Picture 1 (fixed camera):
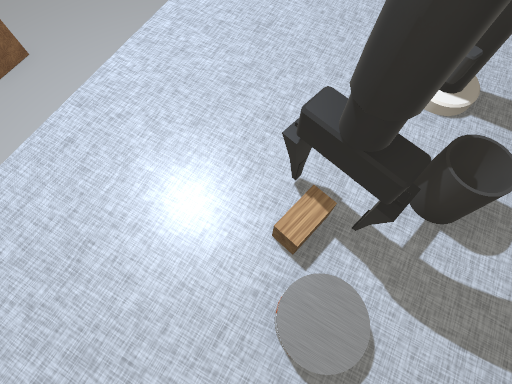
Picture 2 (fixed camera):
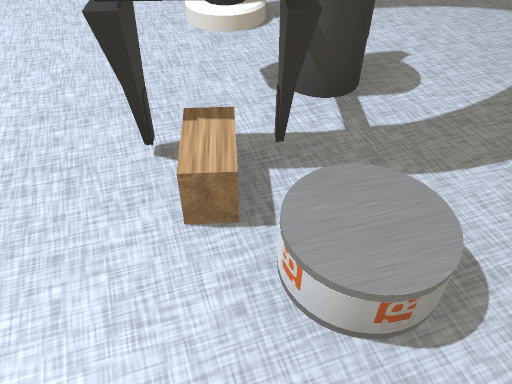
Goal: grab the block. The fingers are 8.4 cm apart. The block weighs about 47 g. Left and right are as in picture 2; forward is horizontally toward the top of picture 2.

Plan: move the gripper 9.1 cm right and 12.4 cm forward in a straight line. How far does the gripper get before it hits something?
About 6.5 cm
